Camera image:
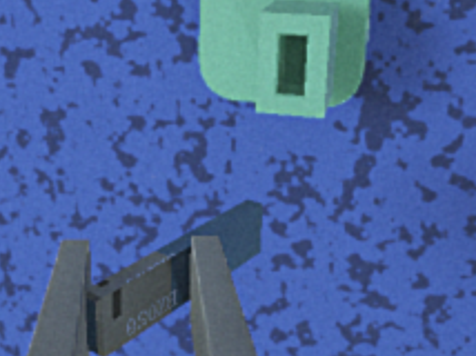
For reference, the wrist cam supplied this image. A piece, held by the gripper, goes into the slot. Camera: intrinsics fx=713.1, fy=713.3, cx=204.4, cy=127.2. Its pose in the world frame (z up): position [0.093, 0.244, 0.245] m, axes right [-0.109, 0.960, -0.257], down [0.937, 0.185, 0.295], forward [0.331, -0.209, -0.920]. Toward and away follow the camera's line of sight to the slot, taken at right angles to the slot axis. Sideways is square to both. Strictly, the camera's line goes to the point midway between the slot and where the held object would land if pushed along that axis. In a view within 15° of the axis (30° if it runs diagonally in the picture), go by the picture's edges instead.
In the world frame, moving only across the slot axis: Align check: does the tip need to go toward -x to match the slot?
Yes
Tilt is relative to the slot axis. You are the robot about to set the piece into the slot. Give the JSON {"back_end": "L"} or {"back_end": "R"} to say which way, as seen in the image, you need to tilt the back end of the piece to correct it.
{"back_end": "R"}
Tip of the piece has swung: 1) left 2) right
2
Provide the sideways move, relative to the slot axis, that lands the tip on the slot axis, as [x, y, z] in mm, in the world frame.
[-38.3, 0.2, 0.0]
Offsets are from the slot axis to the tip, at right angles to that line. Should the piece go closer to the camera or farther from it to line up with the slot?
Closer
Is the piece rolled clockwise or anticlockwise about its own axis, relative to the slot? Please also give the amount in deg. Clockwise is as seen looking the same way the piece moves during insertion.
0 degrees
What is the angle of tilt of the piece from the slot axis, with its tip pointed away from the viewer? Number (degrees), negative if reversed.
-10
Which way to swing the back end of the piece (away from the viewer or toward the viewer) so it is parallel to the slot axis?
Toward
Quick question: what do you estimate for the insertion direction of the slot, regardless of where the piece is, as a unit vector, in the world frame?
[0.00, 0.00, -1.00]
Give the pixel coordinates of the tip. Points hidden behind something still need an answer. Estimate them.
(256, 224)
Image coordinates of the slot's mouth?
(291, 65)
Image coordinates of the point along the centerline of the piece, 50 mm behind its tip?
(125, 305)
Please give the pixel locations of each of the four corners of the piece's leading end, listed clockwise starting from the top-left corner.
(252, 201), (261, 204), (260, 247), (250, 243)
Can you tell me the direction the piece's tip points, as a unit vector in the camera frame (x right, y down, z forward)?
[0.61, -0.24, 0.75]
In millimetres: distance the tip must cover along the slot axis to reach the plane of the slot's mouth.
Unclear when looking along the axis: probably 14 to 35 mm. A side view would help.
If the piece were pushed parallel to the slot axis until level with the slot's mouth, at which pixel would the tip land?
(272, 189)
